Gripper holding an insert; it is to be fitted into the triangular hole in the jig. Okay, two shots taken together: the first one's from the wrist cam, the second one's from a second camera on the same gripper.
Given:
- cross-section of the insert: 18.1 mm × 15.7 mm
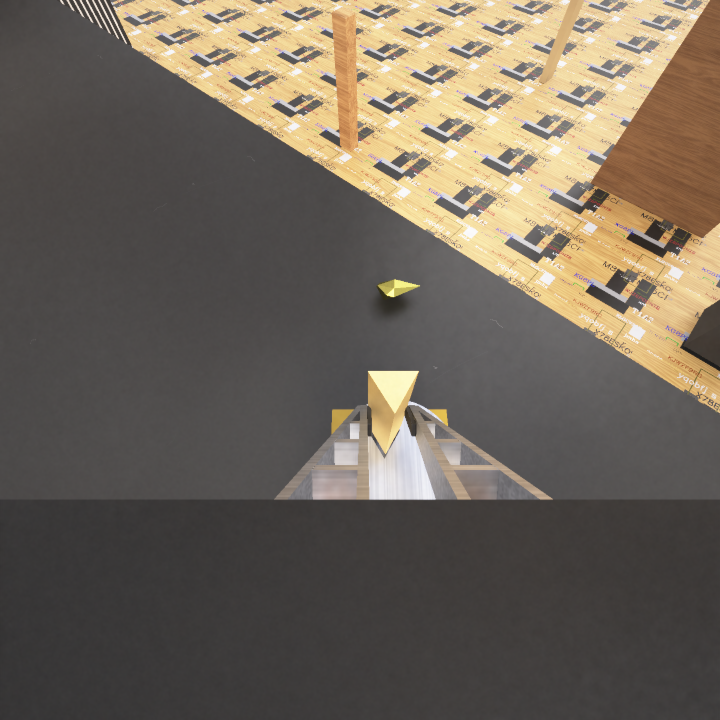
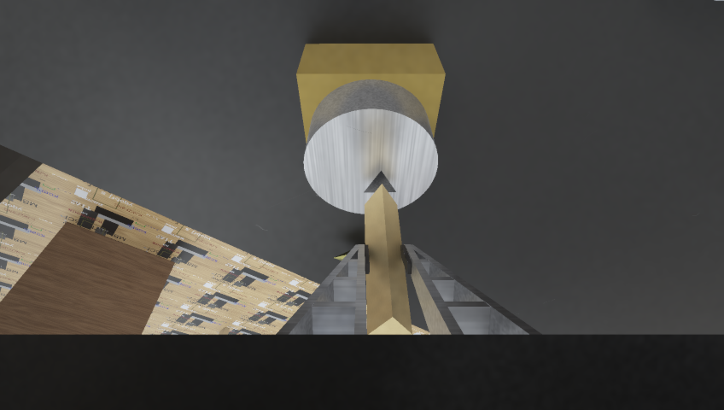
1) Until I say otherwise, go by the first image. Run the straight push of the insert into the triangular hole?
Yes. It's lined up and straight, so guide it straight in.
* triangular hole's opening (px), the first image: (384, 439)
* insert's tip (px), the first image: (384, 434)
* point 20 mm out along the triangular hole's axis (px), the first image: (385, 430)
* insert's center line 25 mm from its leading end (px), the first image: (387, 421)
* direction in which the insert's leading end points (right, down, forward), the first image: [0.01, 0.42, 0.91]
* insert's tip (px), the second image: (381, 198)
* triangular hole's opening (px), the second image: (380, 185)
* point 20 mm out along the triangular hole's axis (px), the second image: (382, 211)
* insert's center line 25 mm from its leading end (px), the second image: (383, 233)
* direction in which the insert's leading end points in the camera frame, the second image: [-0.01, -0.72, 0.70]
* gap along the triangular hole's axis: 10.0 mm
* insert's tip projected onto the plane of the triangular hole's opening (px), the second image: (380, 185)
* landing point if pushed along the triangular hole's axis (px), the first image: (384, 438)
